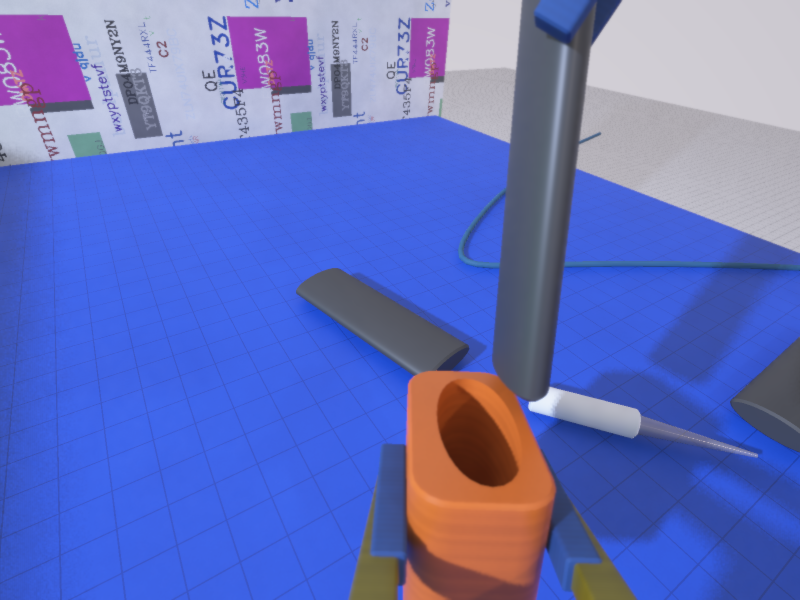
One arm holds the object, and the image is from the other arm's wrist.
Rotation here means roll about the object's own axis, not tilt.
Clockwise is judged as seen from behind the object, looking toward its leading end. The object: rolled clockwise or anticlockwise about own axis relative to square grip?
anticlockwise
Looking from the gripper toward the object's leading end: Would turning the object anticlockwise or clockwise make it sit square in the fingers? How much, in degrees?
13.7 deg clockwise
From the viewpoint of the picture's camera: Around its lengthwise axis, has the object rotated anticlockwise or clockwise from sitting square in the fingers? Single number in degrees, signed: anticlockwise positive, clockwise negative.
13.7
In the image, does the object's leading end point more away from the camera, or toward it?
away
